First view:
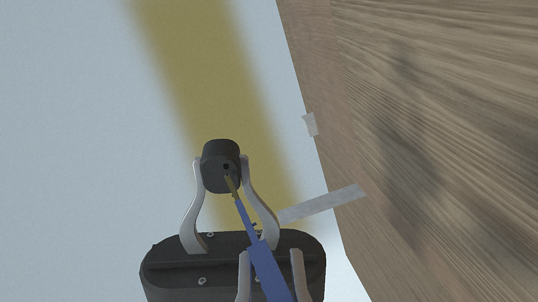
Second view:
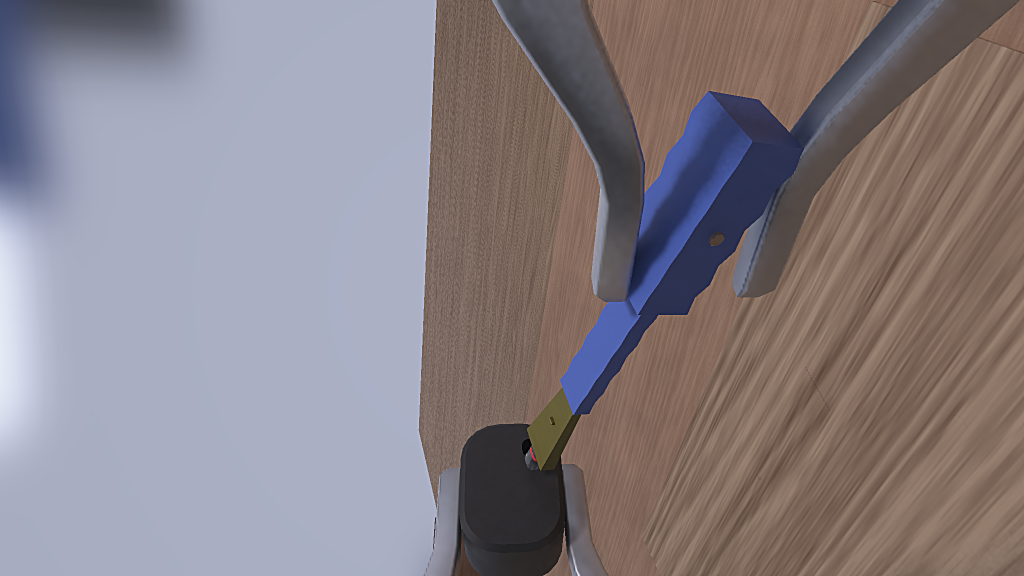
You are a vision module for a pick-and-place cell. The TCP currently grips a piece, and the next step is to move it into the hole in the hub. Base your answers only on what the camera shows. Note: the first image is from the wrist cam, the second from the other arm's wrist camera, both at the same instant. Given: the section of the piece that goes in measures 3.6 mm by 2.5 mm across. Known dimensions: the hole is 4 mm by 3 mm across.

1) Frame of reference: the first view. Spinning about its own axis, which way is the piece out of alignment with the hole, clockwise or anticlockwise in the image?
It's out anticlockwise.

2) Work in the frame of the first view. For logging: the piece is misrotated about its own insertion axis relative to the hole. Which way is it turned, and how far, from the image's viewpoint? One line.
counterclockwise 14 degrees

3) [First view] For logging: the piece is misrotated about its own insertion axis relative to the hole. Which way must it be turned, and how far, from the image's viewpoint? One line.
clockwise 14 degrees

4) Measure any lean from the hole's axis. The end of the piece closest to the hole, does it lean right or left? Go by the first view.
It leans left.

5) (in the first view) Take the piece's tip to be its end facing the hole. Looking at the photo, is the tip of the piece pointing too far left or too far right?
It's pointing too far left.

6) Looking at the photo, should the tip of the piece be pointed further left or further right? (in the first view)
It should be pointed further right.

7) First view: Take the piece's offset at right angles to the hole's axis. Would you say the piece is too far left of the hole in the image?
No

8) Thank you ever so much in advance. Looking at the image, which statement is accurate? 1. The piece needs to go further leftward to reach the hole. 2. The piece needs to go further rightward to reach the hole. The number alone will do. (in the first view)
1

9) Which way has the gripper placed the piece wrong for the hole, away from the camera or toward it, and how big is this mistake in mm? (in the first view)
Away from the camera, 4 mm.

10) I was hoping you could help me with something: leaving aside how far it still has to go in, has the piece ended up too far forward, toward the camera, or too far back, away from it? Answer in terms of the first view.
back

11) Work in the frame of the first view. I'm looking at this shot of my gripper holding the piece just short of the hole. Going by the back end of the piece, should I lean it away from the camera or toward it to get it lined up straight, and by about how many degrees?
Away from the camera, 5°

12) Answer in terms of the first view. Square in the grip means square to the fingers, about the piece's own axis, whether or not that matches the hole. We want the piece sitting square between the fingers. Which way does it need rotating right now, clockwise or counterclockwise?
It needs rotating clockwise, by 15°.

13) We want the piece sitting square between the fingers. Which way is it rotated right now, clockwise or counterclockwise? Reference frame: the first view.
Right now it's rotated counterclockwise, by 15°.
